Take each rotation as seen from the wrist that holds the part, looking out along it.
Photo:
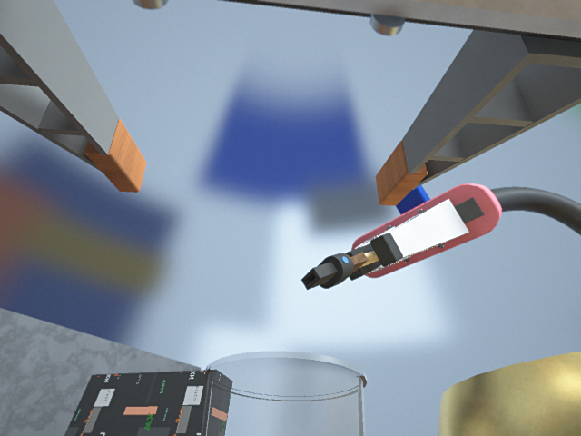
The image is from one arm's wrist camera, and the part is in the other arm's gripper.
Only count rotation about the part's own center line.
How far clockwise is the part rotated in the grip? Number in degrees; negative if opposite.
12
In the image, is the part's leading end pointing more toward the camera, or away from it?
Toward
